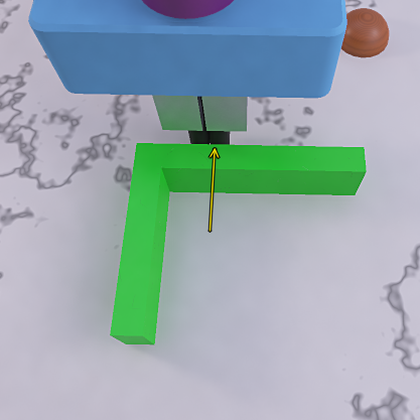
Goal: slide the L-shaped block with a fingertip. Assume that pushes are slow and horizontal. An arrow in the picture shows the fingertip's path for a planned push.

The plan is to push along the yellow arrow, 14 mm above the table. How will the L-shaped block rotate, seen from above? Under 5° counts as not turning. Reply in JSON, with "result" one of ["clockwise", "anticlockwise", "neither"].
{"result": "neither"}
